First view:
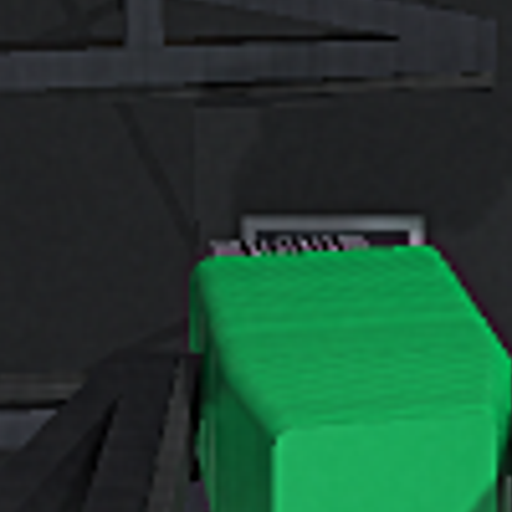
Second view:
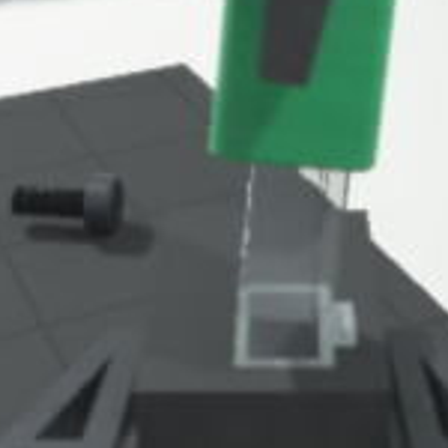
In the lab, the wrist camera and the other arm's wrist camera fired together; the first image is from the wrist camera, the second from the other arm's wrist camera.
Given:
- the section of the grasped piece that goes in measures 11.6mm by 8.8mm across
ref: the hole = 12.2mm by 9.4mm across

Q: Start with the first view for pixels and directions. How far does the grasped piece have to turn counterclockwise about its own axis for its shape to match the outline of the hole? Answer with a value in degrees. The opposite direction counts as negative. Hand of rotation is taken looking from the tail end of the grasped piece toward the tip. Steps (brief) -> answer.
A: Across its tip, its midline runs from (212, 283) to (361, 274)
Matched to the hole, that would run from (212, 283) to (361, 274)
So it's rolled about 0°
So: 0
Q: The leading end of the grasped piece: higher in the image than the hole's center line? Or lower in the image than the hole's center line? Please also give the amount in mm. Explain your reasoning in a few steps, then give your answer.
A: Tip at (287, 278), hole at (333, 274)
Gap along the axis ≈ 5.2 mm
Pushed straight in, it lands at (290, 264)
Its miss has a component of 10.5 px up in the image
Scale that way ≈ 12.31 px/mm
Offset = 10.5 / 12.31 = 0.9 mm
So: Higher, 0.9 mm
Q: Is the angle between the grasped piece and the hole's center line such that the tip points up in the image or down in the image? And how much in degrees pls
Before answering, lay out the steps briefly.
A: Tip at (287, 278)
30 mm back along its center line: (352, 427)
If it were straight, that would be at (269, 385)
The difference has a component of 45.4 px down in the image
At about 15.41 px/mm, that's 45.4 / 15.41 = 2.9 mm
Its tail end leans asin(2.9 / 30) = 6° that way, so its tip points up in the image
So: Up, 6°
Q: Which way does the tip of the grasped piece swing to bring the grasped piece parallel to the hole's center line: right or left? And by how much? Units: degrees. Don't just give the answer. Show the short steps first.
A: Tip at (287, 278)
30 mm back along its center line: (352, 427)
If it were straight, that would be at (269, 385)
The difference has a component of 83.1 px right
At about 15.8 px/mm, that's 83.1 / 15.8 = 5.3 mm
Its tail end leans asin(5.3 / 30) = 10° that way, so its tip points left
So: Right, 10°
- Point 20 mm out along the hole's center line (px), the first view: (328, 337)
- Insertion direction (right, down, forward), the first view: [-0.01, -0.11, 0.99]
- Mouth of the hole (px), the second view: (284, 324)
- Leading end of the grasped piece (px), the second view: (275, 297)
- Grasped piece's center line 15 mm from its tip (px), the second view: (291, 142)
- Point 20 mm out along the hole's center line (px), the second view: (284, 138)
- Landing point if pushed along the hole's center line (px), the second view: (275, 343)
